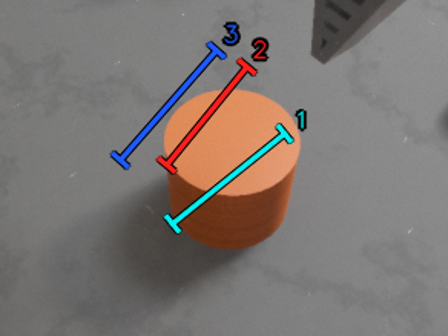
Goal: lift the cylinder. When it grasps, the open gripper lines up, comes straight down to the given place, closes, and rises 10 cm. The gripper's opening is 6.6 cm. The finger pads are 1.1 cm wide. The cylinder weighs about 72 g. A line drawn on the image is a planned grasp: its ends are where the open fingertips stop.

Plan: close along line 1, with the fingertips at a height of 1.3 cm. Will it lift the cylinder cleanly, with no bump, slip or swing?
Yes
